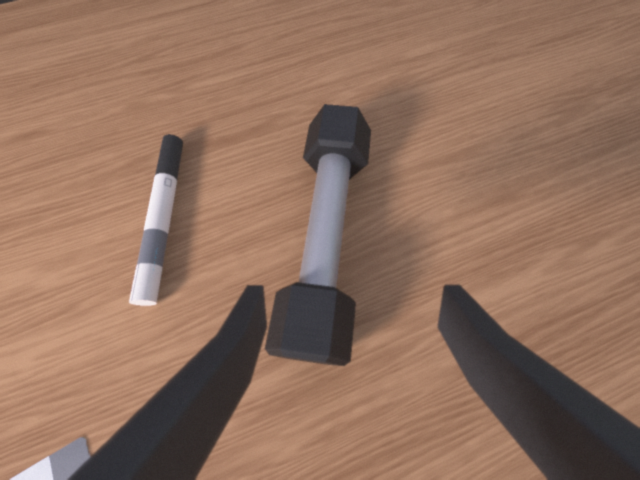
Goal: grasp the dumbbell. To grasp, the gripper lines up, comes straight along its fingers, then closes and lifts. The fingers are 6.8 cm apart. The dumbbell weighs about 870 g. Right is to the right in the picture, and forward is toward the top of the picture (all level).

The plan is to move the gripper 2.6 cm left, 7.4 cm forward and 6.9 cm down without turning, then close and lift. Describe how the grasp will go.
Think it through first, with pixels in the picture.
Open fingertips: (255, 221) and (352, 221)
Their height above the table: 2.0 cm
Way in: clear.
The fingers overlap it by 2.9 cm from their tips.
Width at the pads: 2.5 cm
Once gripped, the pads press on it about 5° from head-on.
Weight: about 870 g
Center of mass: (326, 222)
The pads can hold that.
Answer: It's held firmly, and lifts cleanly.
